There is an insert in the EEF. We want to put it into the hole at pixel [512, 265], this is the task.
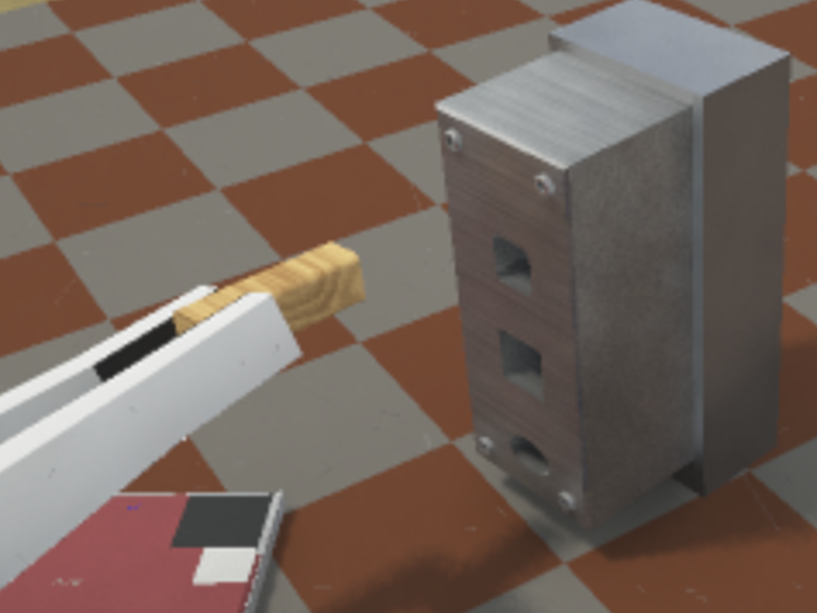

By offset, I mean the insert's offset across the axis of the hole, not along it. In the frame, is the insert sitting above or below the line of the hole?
Above
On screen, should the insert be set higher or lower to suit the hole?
lower
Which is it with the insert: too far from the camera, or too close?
Too far from the camera, 10.0 mm.
